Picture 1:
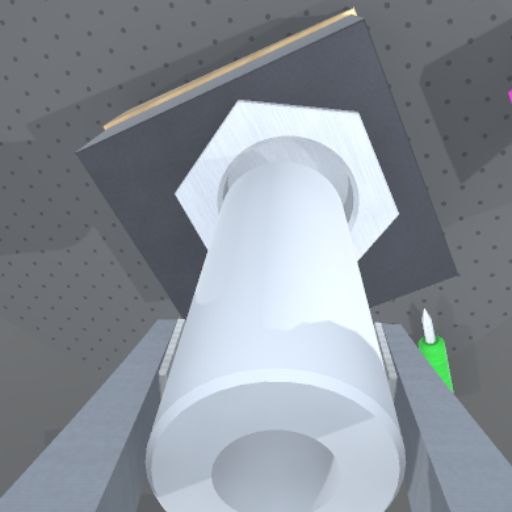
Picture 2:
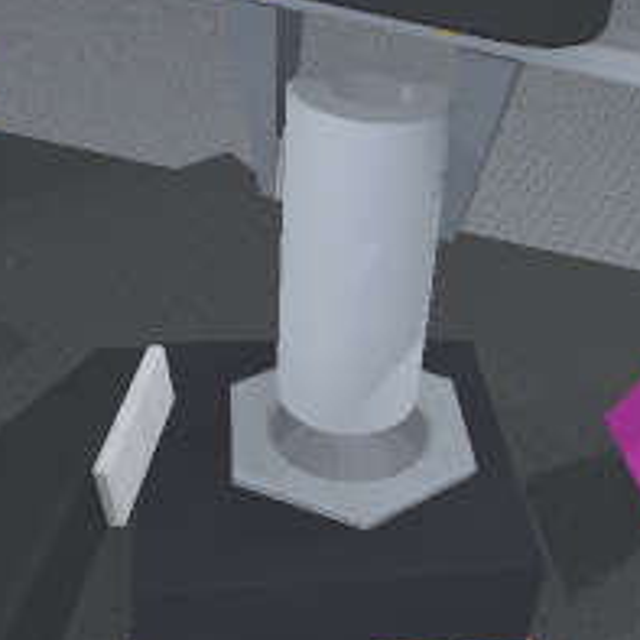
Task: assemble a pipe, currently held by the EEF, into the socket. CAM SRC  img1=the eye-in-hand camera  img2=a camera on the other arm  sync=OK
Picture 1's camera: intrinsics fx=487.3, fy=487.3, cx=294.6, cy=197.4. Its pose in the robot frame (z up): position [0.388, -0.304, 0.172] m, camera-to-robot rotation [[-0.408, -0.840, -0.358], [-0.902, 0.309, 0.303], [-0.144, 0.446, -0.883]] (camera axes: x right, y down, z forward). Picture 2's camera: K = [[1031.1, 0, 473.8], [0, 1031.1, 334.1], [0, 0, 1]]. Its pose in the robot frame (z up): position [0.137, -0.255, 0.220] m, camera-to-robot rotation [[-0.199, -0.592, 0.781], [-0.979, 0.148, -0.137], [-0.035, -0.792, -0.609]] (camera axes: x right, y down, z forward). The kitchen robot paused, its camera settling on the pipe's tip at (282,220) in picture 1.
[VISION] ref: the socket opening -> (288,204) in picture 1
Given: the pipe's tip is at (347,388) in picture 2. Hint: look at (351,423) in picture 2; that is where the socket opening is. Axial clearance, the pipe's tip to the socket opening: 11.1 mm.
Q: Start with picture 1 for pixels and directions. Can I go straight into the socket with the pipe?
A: Yes. It's lined up and straight, so slide it straight in.
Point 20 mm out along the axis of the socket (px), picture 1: (288,235)
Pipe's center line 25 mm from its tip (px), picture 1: (281,266)
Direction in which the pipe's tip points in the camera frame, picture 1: [-0.01, -0.39, 0.92]
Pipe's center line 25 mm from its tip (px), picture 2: (354,305)
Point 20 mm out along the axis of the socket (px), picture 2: (356,361)
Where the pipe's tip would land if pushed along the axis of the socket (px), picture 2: (345,421)
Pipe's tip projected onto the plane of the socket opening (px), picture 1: (283,204)
